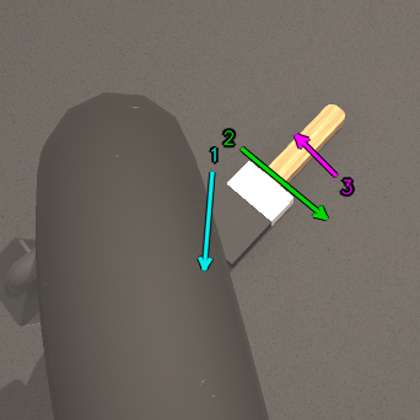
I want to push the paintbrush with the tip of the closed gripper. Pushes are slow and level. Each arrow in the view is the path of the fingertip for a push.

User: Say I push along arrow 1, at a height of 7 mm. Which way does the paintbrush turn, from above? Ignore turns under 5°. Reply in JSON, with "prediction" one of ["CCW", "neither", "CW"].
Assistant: {"prediction": "CCW"}
